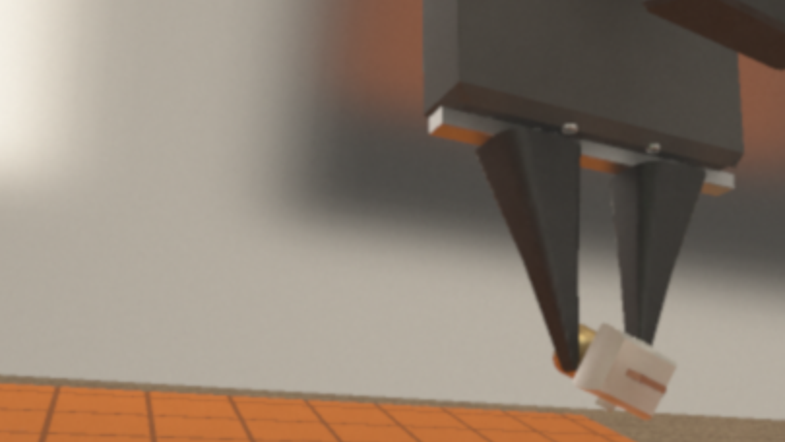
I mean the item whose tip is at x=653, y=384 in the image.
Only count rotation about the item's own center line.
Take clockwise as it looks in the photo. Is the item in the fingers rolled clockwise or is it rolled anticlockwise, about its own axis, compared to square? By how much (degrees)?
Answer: clockwise, 19°
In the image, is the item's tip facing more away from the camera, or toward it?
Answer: toward
